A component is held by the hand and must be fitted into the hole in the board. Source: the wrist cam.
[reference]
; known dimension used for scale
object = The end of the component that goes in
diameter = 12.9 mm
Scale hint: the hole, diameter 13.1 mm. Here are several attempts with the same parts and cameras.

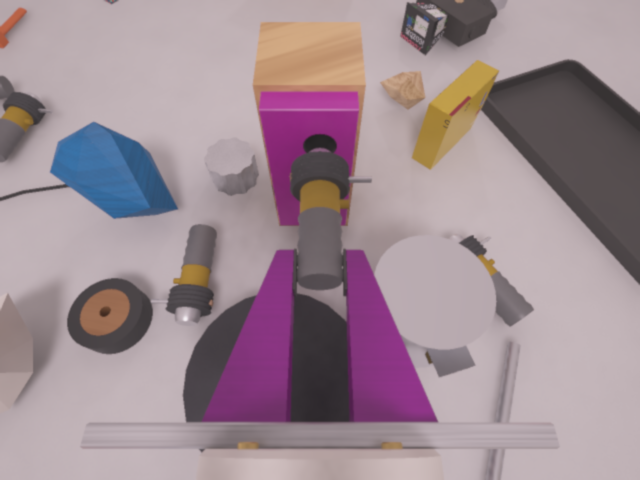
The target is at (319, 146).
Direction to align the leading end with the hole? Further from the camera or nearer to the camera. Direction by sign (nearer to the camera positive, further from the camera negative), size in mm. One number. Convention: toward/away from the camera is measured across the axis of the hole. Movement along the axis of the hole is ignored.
0.0
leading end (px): (319, 157)

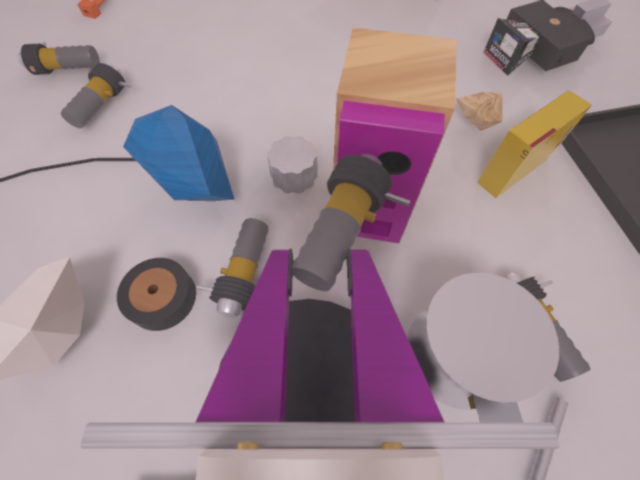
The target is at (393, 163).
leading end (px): (370, 163)

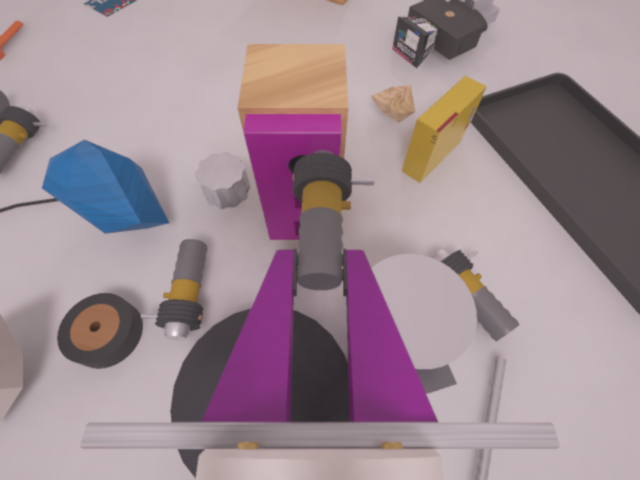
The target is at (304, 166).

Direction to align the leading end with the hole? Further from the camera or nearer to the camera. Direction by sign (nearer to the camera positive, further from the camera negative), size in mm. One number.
-5.2
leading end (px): (323, 159)

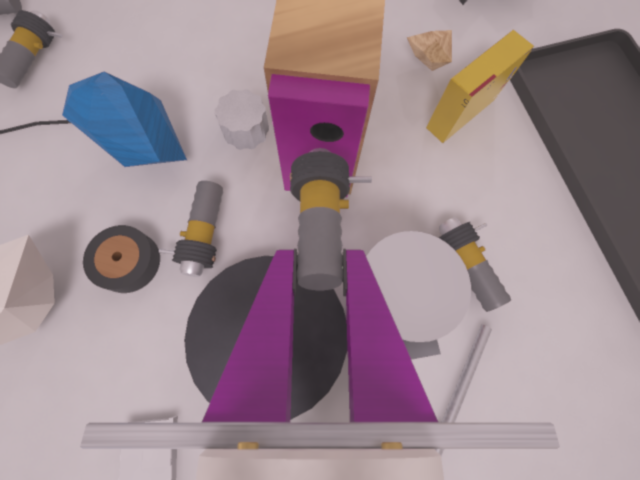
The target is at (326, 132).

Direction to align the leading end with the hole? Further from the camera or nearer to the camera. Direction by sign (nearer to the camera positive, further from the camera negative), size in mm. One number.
0.2
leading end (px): (319, 157)

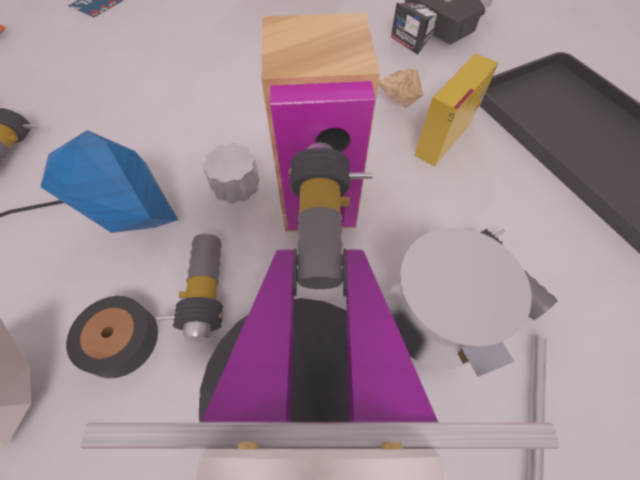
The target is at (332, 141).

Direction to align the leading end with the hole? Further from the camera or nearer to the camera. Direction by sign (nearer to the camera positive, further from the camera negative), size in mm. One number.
2.4
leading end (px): (320, 151)

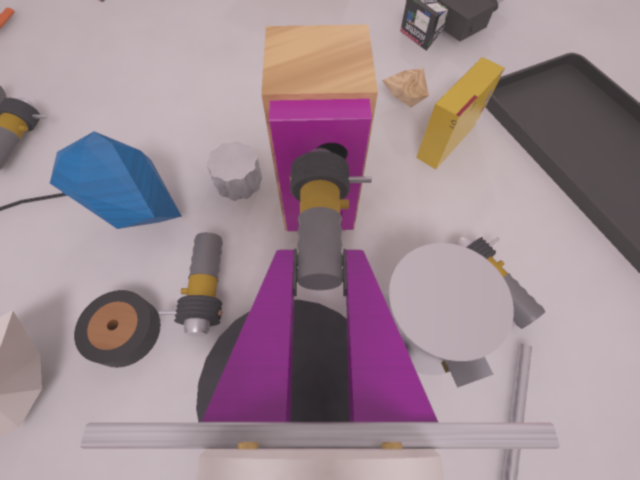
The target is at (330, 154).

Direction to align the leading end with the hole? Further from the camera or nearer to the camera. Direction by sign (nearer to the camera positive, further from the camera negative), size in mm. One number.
0.8
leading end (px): (319, 157)
